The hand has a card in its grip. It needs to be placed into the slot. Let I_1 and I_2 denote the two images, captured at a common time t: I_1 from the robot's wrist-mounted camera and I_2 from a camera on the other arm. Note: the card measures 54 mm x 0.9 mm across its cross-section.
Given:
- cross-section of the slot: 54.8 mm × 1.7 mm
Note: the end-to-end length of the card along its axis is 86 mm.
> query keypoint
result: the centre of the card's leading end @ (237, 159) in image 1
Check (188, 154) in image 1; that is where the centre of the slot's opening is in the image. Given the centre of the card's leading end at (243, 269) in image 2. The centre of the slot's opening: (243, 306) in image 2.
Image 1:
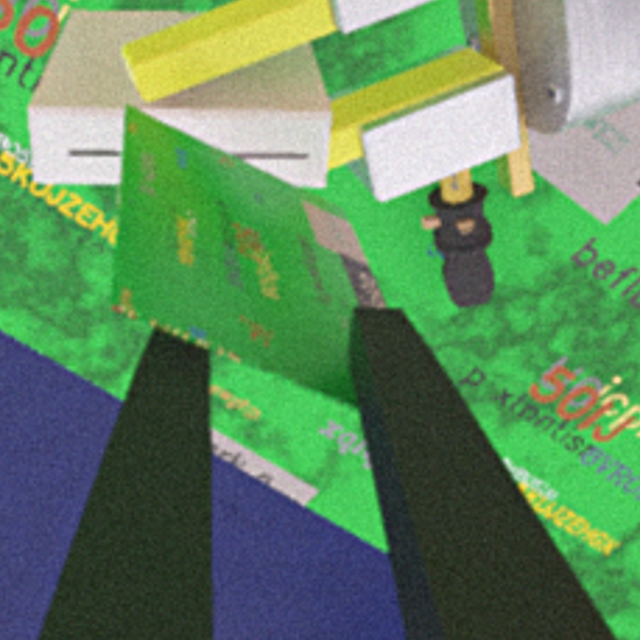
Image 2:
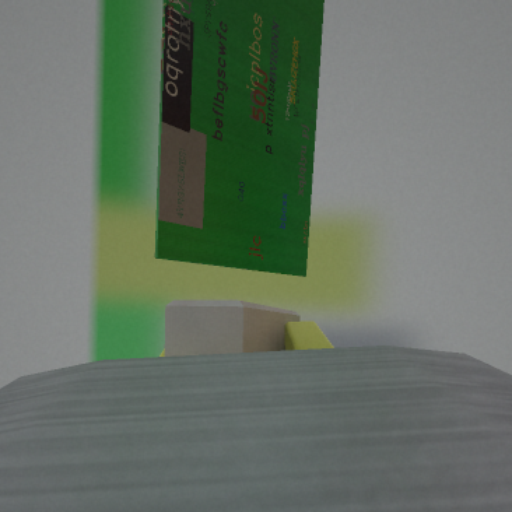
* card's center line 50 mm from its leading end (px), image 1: (261, 263)
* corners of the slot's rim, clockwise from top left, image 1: (70, 149), (306, 153), (305, 159), (71, 156)
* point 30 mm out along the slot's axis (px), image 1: (185, 214)
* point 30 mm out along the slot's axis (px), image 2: (246, 202)
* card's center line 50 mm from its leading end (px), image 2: (254, 70)
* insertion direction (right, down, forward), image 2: [-0.03, 1.00, 0.03]
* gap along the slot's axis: 9.4 mm
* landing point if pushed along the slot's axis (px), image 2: (242, 304)
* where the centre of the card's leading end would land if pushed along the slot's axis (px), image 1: (236, 142)

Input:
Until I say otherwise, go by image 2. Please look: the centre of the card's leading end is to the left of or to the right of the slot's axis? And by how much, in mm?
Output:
left, 0.3 mm

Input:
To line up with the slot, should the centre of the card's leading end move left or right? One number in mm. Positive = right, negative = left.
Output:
+0.3

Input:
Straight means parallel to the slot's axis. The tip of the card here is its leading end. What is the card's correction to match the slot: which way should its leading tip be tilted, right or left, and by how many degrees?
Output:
Right, 2 degrees

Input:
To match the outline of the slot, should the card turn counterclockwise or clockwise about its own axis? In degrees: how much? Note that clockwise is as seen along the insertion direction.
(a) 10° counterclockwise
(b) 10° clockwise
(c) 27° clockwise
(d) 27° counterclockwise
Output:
d

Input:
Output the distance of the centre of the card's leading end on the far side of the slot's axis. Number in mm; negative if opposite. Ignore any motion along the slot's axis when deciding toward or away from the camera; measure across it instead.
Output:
-11.2

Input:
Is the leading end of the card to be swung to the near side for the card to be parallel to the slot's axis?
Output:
yes

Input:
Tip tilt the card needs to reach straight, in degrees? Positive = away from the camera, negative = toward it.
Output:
-4°

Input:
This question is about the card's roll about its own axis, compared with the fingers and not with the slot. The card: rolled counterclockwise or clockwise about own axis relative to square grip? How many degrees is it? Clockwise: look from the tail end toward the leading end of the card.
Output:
clockwise, 27°
